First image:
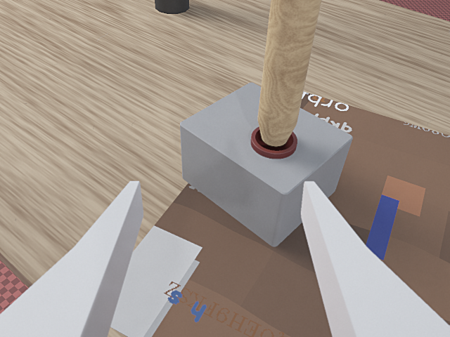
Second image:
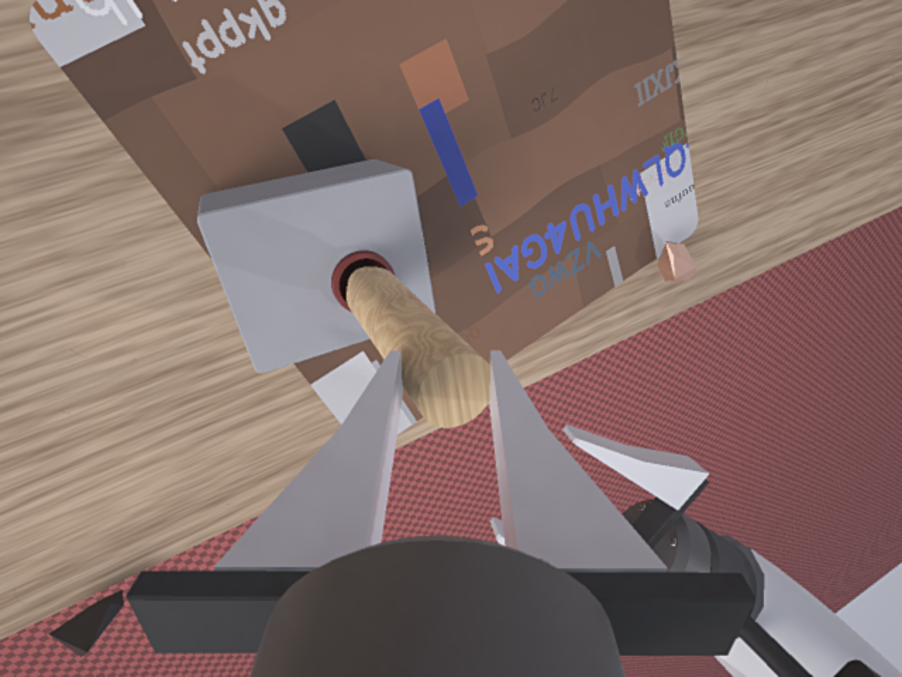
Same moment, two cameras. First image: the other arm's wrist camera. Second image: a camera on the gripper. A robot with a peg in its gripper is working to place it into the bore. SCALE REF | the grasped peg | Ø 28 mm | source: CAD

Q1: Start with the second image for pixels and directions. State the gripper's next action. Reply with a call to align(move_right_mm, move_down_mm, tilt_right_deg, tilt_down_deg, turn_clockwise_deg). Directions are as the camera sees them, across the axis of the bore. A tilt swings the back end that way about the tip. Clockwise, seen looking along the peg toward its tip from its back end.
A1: align(0.0, 0.0, 0, 0, 0)
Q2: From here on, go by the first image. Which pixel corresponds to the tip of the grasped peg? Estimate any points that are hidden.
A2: [274, 137]
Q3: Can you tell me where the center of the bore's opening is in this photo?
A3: [274, 138]
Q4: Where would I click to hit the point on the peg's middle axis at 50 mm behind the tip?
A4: [283, 79]
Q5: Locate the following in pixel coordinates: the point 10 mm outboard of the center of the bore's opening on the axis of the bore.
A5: [276, 127]
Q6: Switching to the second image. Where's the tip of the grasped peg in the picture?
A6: [365, 284]
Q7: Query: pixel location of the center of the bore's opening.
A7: [365, 284]
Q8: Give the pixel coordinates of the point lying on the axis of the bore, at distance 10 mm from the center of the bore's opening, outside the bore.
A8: [370, 290]
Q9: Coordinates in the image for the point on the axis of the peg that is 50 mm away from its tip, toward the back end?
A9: [394, 318]
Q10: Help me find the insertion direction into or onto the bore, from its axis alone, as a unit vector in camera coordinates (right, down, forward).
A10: [-0.40, -0.39, 0.83]
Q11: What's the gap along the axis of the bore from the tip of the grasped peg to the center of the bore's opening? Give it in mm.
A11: 0 mm
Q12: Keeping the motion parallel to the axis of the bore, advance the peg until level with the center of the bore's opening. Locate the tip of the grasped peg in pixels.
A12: [365, 284]
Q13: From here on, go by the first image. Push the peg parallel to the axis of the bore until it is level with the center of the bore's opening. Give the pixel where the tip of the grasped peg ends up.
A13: [274, 138]
